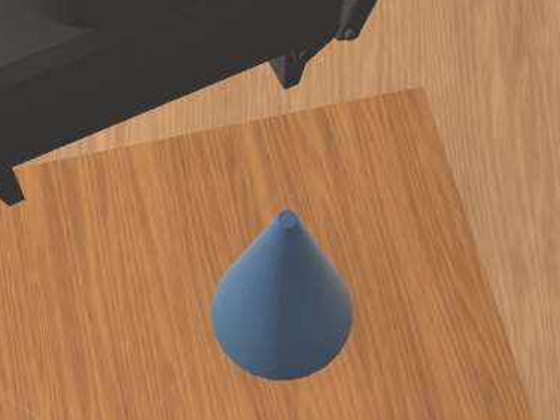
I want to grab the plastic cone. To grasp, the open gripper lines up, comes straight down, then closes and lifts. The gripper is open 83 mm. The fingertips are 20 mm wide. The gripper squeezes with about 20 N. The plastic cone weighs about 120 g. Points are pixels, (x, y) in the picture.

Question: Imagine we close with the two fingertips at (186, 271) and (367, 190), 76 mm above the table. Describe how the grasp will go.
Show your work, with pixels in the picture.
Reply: Way in: clear.
The fingers overlap it by 31 mm from their tips.
Width at the pads: 23 mm
Once gripped, the pads press on it about 15° from head-on.
Weight: about 120 g
Center of mass: (283, 288), 5 mm horizontally from the middle of where it's gripped
The pads can hold that.
Answer: It's held firmly, and lifts cleanly.
